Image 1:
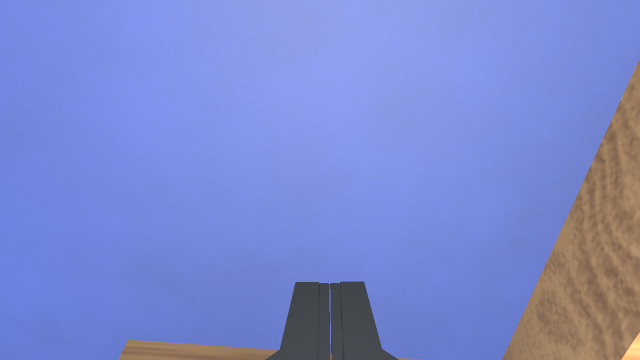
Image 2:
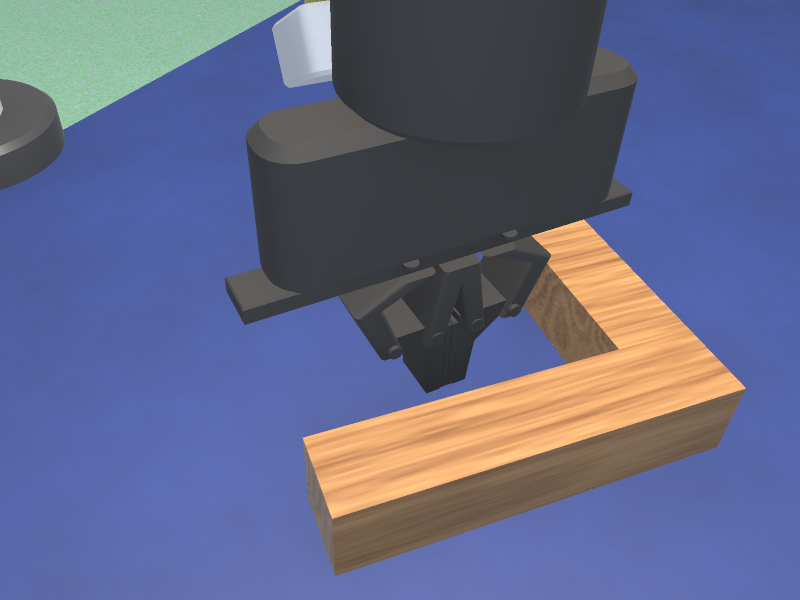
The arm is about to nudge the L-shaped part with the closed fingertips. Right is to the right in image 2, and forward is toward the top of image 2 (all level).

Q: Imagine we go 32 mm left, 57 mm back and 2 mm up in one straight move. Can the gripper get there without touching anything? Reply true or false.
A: false
